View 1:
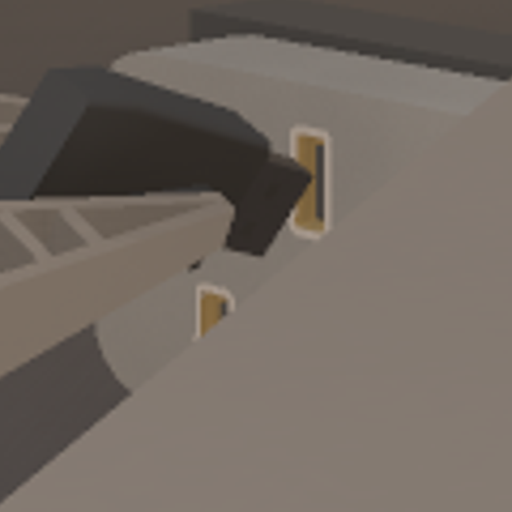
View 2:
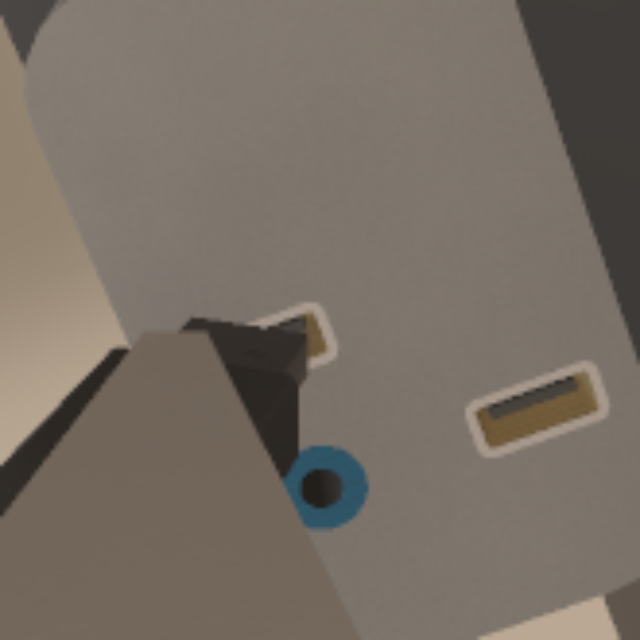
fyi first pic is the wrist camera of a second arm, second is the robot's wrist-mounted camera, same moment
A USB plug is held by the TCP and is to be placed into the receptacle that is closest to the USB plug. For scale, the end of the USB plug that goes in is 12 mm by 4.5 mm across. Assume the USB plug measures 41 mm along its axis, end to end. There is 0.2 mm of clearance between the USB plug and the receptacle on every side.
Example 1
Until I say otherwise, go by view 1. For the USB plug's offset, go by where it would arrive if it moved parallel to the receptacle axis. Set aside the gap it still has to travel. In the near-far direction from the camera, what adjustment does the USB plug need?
Move it farther from the camera.
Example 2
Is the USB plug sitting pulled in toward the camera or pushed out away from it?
Pulled in toward the camera, 5.0 mm.
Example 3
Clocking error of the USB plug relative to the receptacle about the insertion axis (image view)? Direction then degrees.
CW 21.9 deg
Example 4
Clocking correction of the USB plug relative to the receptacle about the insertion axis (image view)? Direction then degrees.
CCW 21.9 deg
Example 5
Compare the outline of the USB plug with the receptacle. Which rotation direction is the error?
Clockwise
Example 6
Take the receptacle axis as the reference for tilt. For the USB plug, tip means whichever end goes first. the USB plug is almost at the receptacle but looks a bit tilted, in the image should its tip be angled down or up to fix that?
its tip should be angled up.
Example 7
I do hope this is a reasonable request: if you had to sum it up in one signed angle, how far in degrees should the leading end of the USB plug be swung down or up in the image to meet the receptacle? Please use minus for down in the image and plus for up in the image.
+18.9°
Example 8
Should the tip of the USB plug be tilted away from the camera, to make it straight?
No
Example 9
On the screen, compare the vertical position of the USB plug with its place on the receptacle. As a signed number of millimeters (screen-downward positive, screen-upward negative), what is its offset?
+2.0 mm
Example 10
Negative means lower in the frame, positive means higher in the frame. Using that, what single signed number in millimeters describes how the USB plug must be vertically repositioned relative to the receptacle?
+2.0 mm
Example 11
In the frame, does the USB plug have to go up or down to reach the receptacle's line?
It has to go up in the frame.
